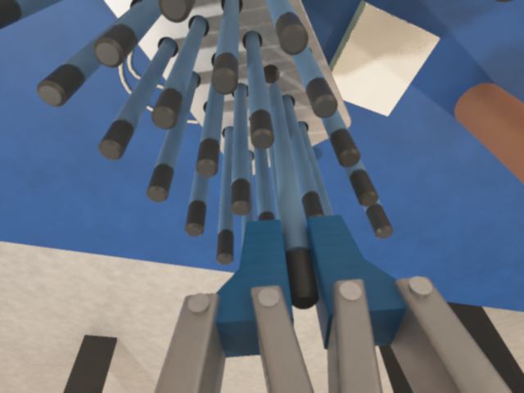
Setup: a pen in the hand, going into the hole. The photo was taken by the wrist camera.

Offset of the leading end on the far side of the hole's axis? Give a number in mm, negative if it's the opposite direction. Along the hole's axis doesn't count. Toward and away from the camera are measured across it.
+4

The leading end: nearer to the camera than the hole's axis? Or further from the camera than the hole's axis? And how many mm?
4 mm further

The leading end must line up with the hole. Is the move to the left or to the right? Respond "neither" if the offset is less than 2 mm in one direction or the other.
neither

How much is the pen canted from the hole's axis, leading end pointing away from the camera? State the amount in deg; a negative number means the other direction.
+2

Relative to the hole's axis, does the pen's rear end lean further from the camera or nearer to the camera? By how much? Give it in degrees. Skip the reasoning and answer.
2 degrees nearer

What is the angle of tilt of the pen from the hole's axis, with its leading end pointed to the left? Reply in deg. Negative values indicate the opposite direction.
-1

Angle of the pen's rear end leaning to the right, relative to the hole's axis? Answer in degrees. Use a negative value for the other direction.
-1
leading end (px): (272, 81)
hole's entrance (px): (270, 74)
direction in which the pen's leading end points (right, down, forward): [-0.02, -0.63, 0.78]
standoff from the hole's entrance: 1 mm
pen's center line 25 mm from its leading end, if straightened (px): (276, 99)
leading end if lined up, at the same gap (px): (270, 75)
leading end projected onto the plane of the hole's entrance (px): (272, 80)
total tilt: 2 degrees
